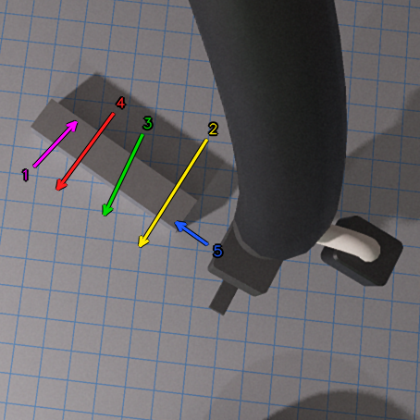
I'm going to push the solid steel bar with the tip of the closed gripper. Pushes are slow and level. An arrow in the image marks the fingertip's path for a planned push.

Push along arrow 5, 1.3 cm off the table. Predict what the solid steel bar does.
It slides along with almost no turn.
